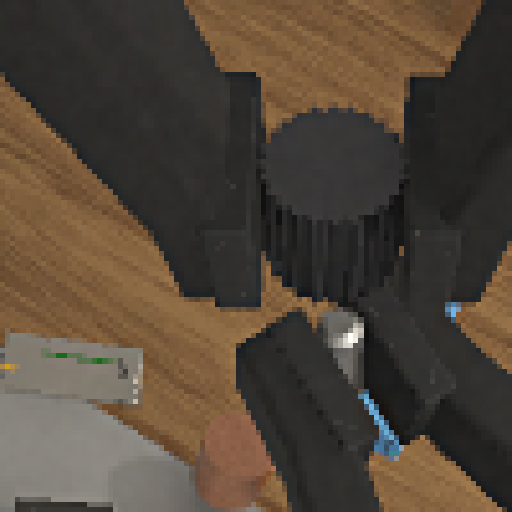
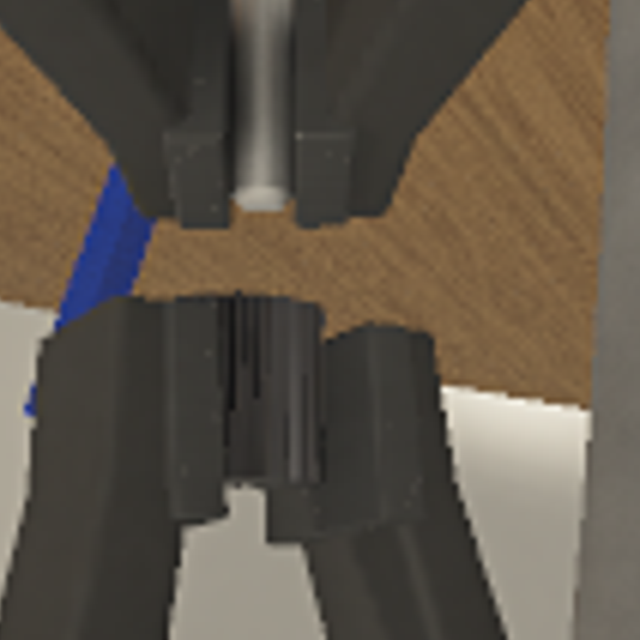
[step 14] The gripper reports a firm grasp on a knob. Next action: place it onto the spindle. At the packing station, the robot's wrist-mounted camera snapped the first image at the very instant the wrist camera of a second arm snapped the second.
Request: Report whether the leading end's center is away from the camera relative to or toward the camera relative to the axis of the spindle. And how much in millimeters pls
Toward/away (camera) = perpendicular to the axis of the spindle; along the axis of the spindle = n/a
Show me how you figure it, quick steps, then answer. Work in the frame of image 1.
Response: Image 1: leading end at (332, 246), spindle at (339, 323)
Image 2: leading end at (239, 308), spindle at (262, 207)
Let g be the gap along the axis, d the offset away from image 1's camera, and s the offset to the right in image 1
s ≈ -1.1 mm
In image 1 it looks 11.5 mm out along the axis: 0.48 g + 0.88 d + 0.01 s = 11.5
In image 2 it looks 12.2 mm out along the axis: 0.96 g + 0.23 d - 0.14 s = 12.2
Solving: g = 10.8 mm, d = 7.2 mm
Answer: away, 7.2 mm
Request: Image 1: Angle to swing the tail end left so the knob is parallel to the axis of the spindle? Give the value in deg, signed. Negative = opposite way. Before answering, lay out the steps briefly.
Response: Leading end at (332, 246)
20 mm back along its center line: (333, 166)
If it were straight, that would be at (331, 167)
The difference has a component of 2.4 px right
At about 7.34 px/mm, that's 2.4 / 7.34 = 0.3 mm
Its tail end leans asin(0.3 / 20) = 1° that way, so its leading end points left
Answer: 1
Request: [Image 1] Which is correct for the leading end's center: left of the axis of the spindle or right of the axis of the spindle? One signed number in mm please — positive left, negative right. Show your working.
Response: Leading end at (332, 246), spindle at (339, 323)
Gap along the axis ≈ 10.8 mm
Pushed straight on, it lands at (332, 283)
Its miss has a component of 6.8 px left
Scale that way ≈ 6.36 px/mm
Offset = 6.8 / 6.36 = 1.1 mm
Answer: 1.1
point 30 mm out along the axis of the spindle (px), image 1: (339, 214)
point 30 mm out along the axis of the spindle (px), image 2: (263, 462)
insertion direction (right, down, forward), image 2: [-0.01, -0.97, 0.25]
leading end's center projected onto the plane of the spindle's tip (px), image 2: (239, 222)
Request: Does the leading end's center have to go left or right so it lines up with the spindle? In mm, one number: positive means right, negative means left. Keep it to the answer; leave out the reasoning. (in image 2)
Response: 2.8
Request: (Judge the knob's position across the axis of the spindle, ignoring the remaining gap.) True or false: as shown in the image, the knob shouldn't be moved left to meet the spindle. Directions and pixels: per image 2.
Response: True
